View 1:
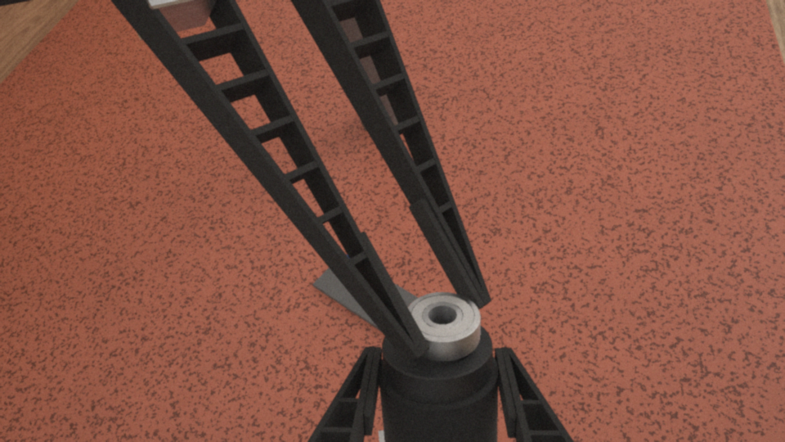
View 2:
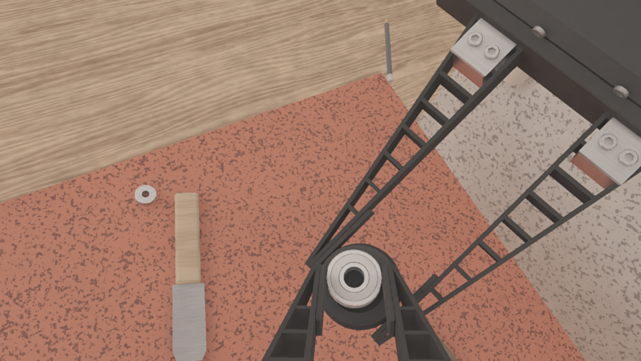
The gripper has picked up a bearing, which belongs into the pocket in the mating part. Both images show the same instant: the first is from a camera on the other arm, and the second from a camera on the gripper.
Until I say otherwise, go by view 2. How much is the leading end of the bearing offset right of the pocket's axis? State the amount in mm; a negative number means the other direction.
-1.2
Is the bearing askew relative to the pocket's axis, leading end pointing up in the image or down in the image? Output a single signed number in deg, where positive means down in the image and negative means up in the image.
5
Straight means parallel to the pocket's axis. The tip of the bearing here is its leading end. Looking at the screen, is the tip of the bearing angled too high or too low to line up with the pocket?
Too low
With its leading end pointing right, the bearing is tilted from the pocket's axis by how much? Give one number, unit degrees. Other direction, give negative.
-4
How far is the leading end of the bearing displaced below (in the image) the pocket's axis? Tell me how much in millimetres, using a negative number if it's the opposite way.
-1.2
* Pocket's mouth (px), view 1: (436, 342)
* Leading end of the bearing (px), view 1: (442, 334)
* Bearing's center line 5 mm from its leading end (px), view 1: (442, 319)
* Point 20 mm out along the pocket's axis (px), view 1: (433, 276)
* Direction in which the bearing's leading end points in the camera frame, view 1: [0.06, 0.85, 0.53]
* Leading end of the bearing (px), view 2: (353, 280)
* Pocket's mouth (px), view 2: (357, 284)
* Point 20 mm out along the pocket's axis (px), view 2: (353, 280)
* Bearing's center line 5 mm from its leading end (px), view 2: (354, 277)
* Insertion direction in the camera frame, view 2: [0.14, 0.26, 0.96]
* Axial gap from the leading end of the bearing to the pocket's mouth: 2.5 mm
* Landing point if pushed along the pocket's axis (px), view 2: (354, 280)
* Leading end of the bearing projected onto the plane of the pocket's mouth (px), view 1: (443, 342)
